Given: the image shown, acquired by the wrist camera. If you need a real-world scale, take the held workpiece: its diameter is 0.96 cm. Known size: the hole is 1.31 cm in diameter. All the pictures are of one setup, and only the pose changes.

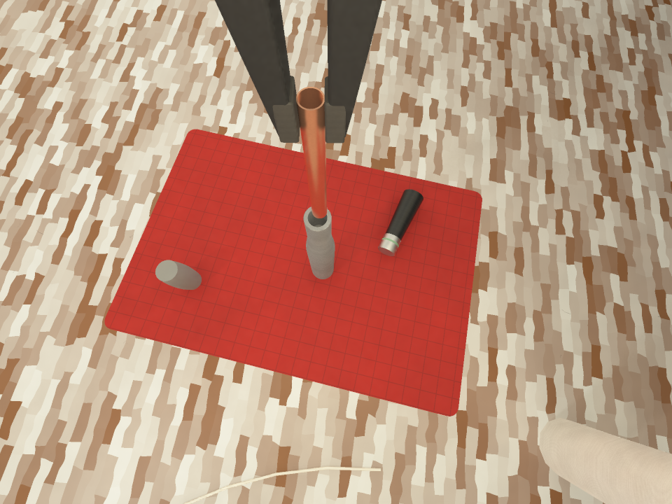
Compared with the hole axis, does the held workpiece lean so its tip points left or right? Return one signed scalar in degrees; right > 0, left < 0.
0.0

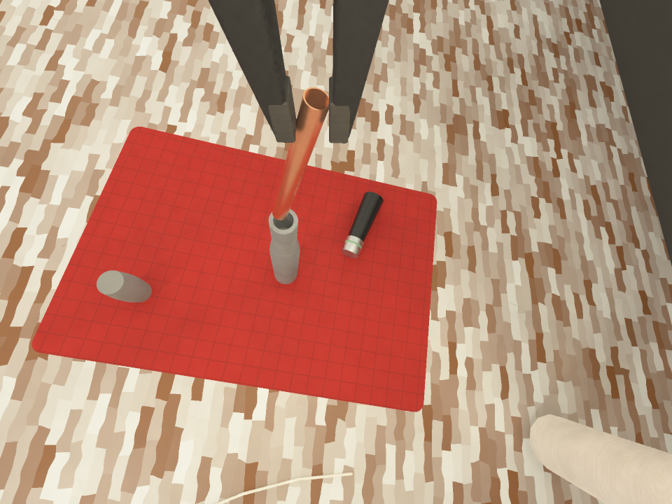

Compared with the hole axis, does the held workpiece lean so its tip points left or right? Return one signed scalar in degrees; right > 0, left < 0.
-9.1

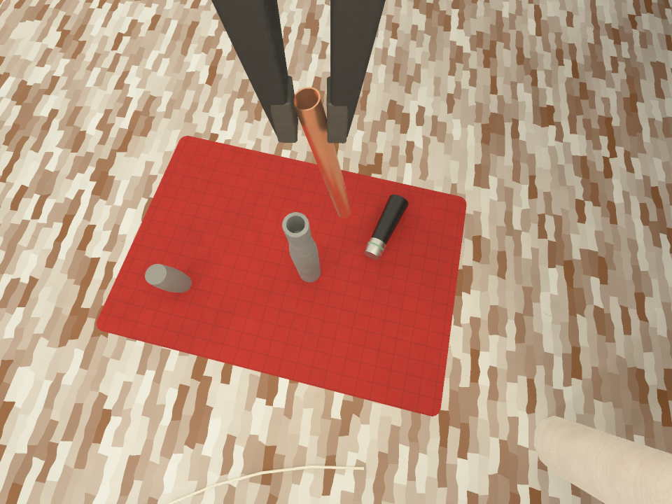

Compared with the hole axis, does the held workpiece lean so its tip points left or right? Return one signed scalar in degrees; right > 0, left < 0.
10.5

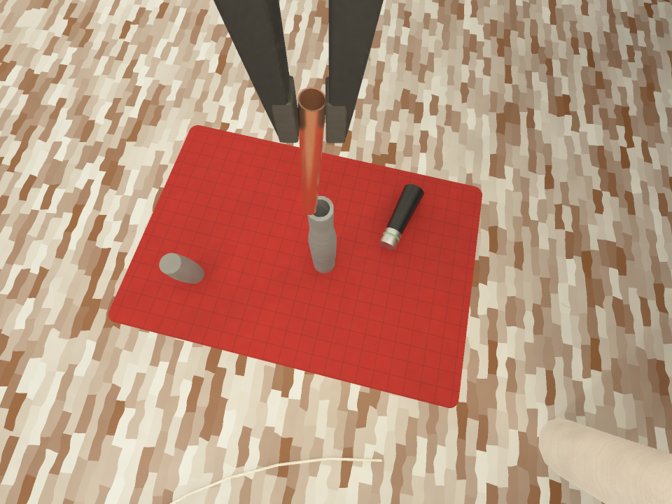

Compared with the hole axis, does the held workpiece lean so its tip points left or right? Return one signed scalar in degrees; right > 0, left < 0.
-4.1

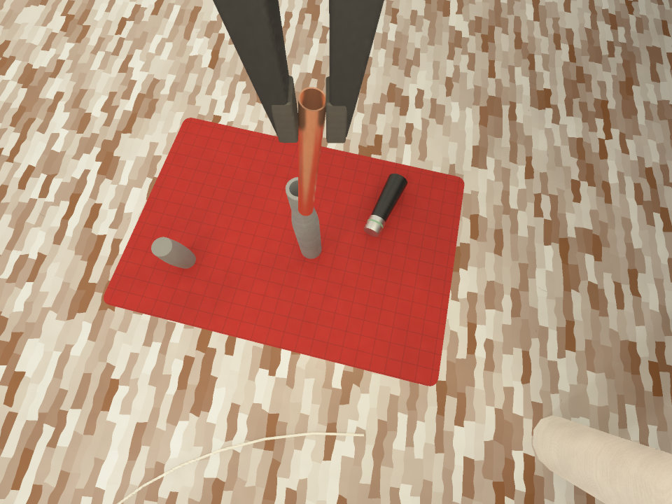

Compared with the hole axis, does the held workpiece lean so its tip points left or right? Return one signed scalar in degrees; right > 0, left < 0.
-5.6

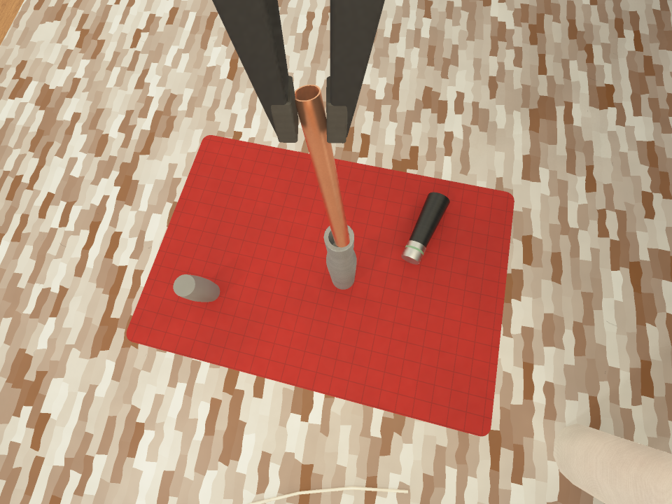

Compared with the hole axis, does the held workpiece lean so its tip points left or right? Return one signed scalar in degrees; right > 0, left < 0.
5.0

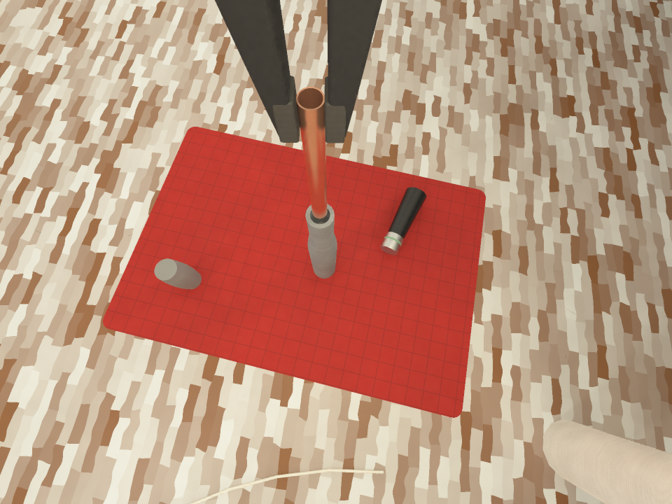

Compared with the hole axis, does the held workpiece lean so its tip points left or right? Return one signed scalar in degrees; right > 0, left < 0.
0.0

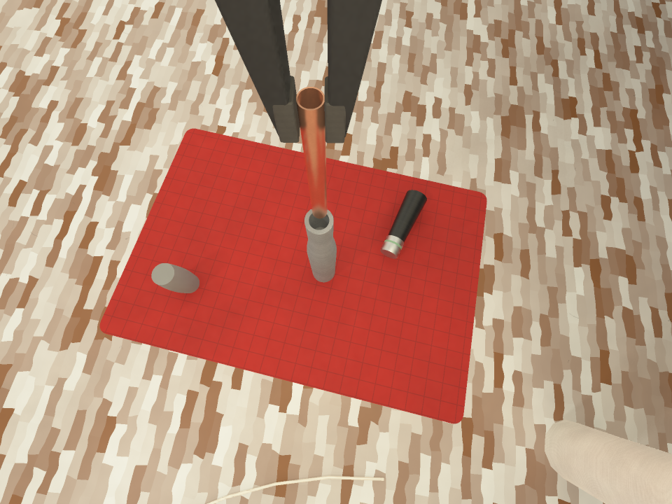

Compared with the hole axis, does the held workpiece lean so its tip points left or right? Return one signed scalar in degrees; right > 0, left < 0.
0.0
